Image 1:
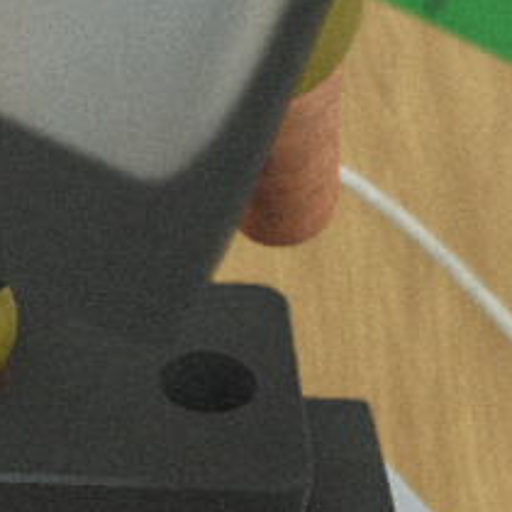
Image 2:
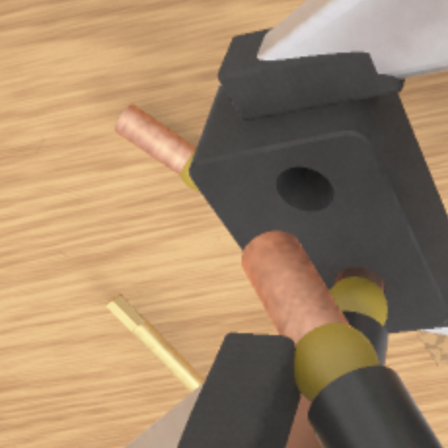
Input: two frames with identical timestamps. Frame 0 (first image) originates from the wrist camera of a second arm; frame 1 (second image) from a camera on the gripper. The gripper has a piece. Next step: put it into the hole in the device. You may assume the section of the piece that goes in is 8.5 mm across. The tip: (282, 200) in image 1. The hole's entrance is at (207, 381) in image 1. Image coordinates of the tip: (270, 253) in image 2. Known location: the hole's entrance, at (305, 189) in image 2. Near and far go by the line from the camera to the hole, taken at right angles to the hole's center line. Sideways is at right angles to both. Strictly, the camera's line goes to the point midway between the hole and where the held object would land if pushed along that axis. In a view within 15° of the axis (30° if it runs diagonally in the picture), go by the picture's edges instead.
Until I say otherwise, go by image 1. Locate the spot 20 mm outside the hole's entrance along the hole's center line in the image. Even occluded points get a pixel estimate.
(227, 174)

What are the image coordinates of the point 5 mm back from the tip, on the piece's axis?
(280, 164)

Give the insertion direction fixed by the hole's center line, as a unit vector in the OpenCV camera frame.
[-0.03, 0.73, 0.69]

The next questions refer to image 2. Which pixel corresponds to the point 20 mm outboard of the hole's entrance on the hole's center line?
(282, 285)

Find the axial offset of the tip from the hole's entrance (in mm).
18.0 mm

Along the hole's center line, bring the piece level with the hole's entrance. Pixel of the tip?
(292, 167)

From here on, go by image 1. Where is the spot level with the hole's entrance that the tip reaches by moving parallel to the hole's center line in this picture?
(257, 383)

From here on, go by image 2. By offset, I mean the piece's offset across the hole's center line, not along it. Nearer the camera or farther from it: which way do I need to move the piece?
Farther from it.

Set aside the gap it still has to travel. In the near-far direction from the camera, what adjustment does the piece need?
Move it farther from the camera.

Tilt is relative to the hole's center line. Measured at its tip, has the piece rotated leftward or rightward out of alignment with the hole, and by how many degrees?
Leftward, 31°

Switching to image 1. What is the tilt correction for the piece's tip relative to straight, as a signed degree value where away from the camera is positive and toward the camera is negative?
-31°

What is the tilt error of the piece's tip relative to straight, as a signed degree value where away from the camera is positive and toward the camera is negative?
+31°
